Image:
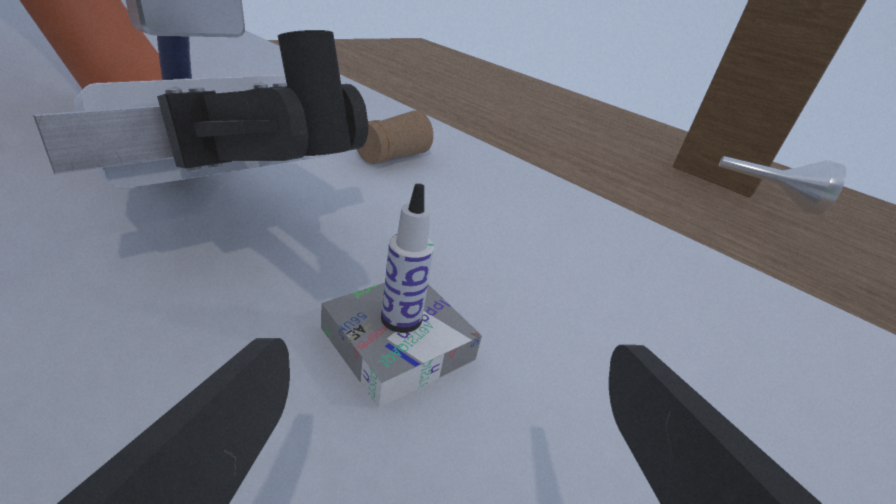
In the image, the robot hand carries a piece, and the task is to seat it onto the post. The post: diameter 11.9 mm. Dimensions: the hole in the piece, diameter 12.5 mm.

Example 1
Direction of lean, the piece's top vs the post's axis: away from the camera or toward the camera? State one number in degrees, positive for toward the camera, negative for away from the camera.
-17
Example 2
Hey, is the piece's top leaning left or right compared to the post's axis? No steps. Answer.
left
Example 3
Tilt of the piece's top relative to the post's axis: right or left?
left
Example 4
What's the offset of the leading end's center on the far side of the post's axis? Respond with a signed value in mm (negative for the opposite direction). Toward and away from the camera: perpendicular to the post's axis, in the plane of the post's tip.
-13
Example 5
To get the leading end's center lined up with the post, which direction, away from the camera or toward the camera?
away
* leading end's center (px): [325, 152]
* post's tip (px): [419, 185]
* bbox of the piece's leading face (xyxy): [299, 148, 351, 156]
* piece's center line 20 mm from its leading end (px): [313, 80]
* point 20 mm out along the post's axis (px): [427, 129]
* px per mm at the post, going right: 2.9
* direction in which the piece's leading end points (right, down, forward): [0.09, 0.94, 0.32]
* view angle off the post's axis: 64°
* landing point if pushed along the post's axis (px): [325, 194]
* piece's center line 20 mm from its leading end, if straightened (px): [326, 83]
